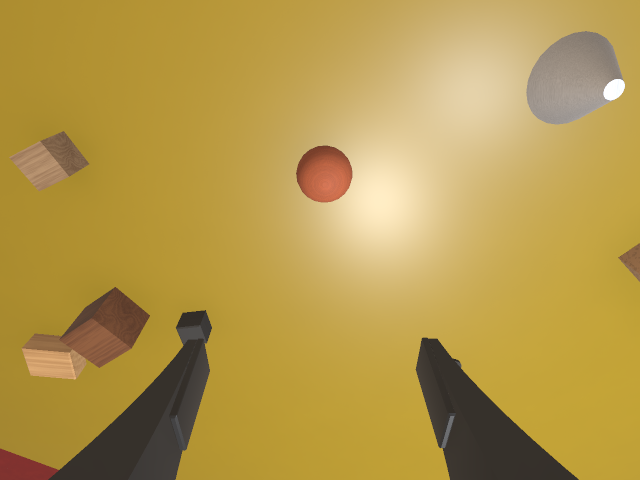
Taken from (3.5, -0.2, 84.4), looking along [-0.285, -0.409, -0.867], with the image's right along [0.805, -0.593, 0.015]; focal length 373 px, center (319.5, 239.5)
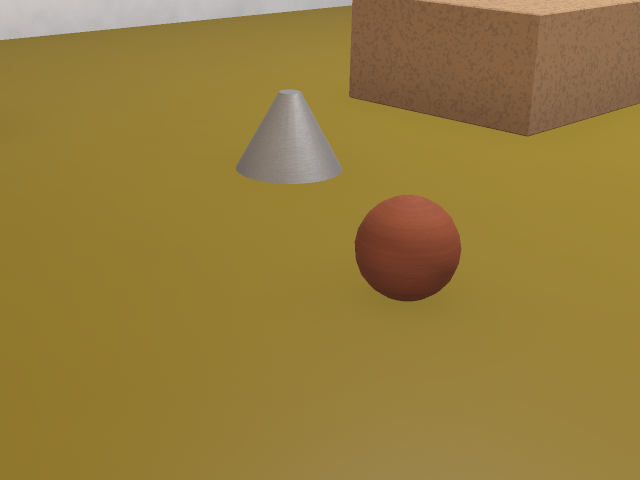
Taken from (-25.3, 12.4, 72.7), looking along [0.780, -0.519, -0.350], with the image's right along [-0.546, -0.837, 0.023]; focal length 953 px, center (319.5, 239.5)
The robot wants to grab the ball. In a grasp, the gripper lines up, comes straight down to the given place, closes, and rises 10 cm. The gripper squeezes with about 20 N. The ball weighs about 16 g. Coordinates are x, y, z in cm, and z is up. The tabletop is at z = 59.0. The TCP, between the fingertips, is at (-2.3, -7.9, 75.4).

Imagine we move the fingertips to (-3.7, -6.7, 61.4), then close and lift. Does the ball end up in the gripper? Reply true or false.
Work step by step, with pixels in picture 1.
Open fingertips: (231, 191) and (338, 191)
Their height above the table: 2.4 cm
Way in: a finger hits the ball at (341, 186).
Answer: false
